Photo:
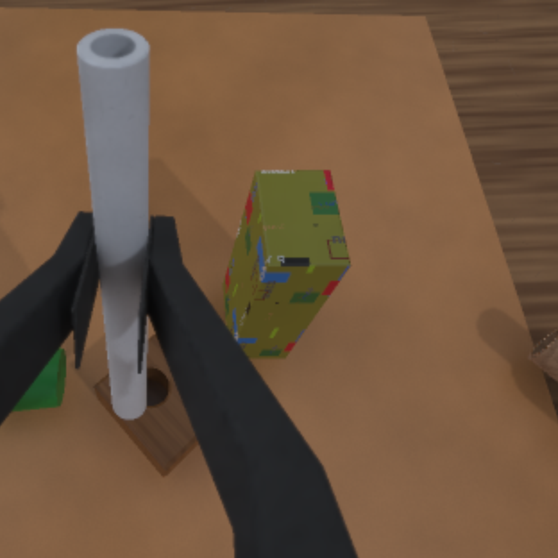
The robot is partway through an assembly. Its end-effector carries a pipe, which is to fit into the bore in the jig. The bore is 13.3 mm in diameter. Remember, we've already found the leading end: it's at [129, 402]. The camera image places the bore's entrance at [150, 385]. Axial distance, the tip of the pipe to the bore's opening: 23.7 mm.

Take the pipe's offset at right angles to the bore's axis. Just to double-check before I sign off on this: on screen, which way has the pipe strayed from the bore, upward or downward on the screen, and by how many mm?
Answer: Downward, 11.4 mm

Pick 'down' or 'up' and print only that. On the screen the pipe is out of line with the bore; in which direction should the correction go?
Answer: up

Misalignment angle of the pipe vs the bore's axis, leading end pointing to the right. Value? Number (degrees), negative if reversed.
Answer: 0

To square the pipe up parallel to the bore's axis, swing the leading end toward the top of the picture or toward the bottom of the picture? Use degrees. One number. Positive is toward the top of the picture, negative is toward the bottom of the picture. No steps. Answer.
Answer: 11

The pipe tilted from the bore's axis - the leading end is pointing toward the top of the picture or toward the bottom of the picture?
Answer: Down

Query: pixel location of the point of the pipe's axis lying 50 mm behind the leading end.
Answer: [125, 309]

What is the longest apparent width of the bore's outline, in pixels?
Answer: 39 px

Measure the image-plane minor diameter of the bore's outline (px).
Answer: 38 px

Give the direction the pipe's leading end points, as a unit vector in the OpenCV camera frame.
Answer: [0.00, 0.66, 0.75]

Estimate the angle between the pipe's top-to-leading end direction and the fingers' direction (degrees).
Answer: 74°

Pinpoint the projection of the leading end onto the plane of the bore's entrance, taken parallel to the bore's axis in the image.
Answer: [130, 420]

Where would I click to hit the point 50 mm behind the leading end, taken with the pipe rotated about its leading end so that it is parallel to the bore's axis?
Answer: [124, 347]

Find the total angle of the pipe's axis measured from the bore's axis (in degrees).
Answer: 11°
